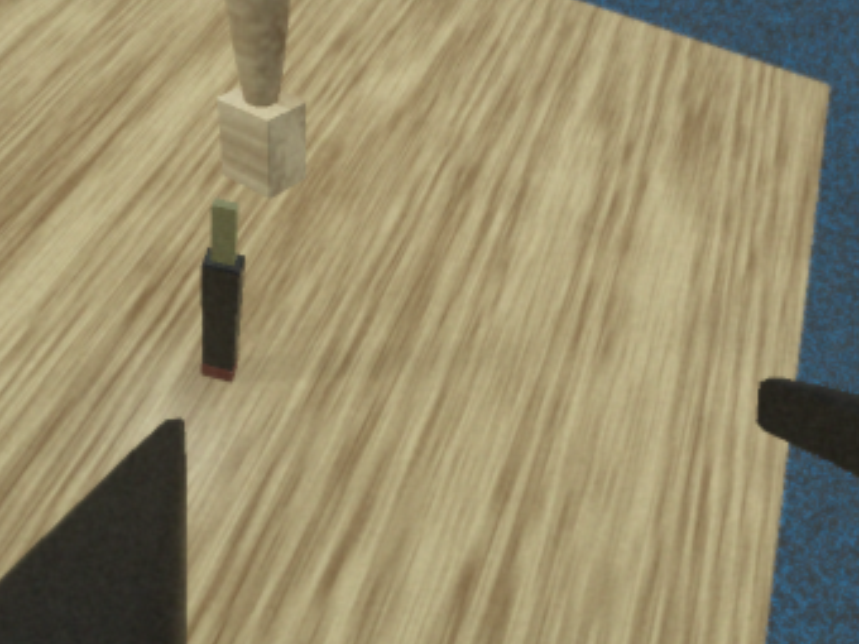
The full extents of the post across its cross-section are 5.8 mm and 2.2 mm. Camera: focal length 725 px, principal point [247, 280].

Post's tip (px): [225, 204]
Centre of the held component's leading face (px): [263, 177]
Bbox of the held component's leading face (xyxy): [221, 155, 307, 200]
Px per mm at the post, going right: 4.5

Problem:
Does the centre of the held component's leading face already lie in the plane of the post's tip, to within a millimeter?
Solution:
No
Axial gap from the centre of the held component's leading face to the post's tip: 8.2 mm
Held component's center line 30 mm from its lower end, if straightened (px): [274, 66]
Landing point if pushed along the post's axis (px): [261, 201]

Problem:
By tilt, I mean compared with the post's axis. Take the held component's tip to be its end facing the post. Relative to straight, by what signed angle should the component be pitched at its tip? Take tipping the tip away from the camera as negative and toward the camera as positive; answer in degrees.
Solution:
-17°

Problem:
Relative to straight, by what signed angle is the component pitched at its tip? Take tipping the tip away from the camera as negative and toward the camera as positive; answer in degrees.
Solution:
+17°

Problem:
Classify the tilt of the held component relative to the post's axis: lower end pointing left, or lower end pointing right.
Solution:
Right

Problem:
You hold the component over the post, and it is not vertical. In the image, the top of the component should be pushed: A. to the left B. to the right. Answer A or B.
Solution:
B

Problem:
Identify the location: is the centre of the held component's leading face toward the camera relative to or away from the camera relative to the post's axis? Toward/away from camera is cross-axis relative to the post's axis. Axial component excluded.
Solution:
Away

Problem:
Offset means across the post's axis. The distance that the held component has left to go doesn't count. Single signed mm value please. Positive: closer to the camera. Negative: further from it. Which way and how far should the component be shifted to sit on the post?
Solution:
1.5

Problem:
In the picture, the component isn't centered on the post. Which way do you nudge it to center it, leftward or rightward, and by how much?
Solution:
Leftward, 8.0 mm

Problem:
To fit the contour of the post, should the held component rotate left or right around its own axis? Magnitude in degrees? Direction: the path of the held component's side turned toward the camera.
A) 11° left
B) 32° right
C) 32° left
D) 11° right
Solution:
B
